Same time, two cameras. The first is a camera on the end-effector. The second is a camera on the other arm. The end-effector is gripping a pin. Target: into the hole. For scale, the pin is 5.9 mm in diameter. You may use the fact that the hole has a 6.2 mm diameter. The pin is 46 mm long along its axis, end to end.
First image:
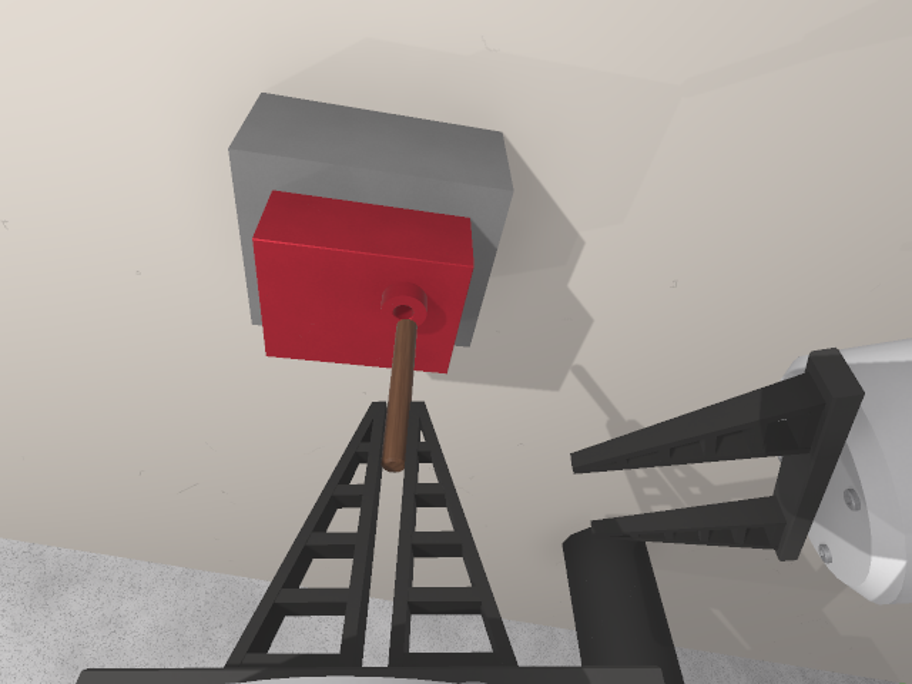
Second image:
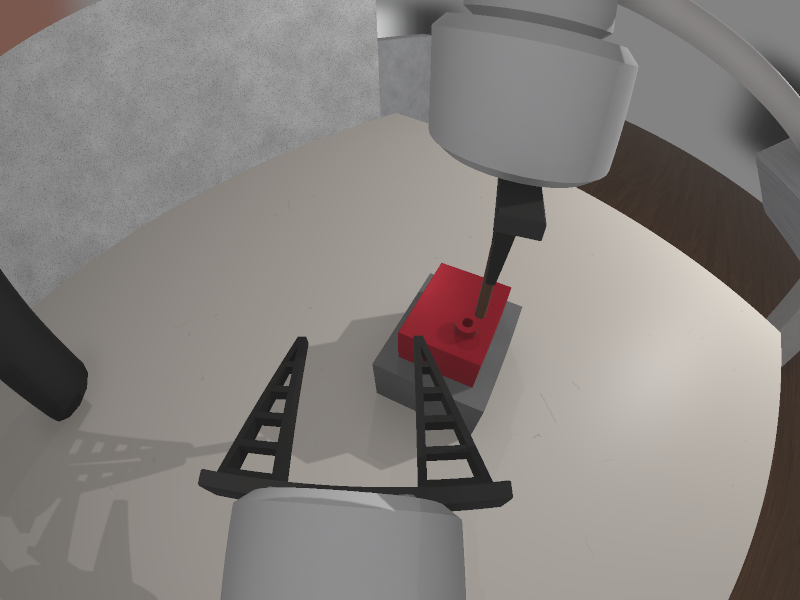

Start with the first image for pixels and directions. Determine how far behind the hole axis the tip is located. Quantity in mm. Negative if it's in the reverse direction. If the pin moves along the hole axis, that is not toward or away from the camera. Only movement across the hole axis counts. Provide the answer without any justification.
-5.7
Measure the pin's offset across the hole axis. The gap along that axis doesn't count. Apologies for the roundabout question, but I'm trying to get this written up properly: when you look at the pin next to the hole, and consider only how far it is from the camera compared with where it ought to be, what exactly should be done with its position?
Move it farther from the camera
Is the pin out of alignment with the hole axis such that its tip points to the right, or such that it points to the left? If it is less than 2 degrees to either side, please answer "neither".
neither
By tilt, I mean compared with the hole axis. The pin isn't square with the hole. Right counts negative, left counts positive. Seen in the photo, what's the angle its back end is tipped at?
2°
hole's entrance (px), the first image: (403, 313)
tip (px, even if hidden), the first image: (407, 325)
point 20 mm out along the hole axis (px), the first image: (400, 361)
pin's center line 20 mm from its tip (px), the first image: (402, 378)
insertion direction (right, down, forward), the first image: [-0.03, -0.72, 0.70]
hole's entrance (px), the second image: (467, 322)
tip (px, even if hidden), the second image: (479, 315)
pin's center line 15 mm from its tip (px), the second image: (485, 296)
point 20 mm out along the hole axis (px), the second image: (473, 299)
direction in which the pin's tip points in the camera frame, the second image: [0.01, 0.67, 0.74]
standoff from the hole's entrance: 10.9 mm
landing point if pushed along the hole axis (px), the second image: (476, 327)
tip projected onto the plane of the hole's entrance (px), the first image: (408, 299)
